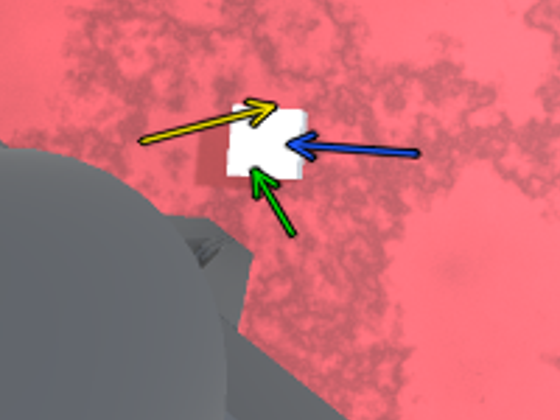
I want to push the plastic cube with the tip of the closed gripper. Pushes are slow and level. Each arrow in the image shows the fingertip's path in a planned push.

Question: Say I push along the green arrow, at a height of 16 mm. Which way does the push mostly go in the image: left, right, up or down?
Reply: up

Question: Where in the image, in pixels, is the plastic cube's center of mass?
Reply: [268, 142]

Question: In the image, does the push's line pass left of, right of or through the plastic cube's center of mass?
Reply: Left of it

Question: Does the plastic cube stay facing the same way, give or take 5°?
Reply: No.
